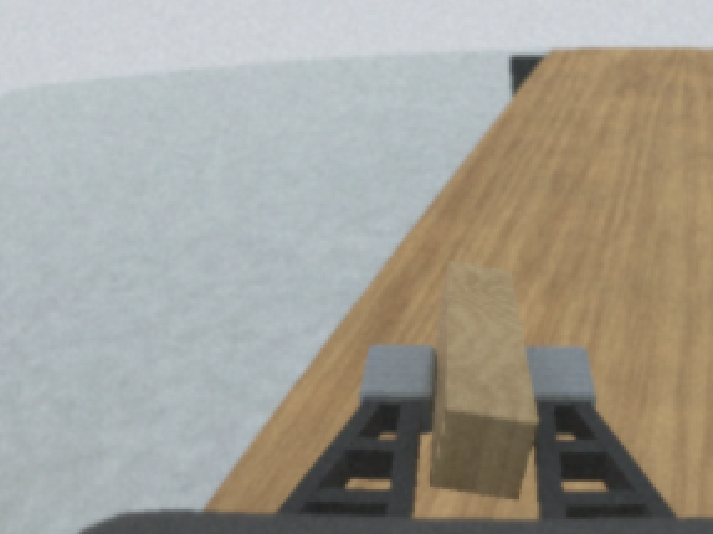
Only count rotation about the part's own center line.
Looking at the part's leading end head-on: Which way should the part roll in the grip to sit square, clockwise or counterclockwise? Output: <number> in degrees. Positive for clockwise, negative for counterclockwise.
11
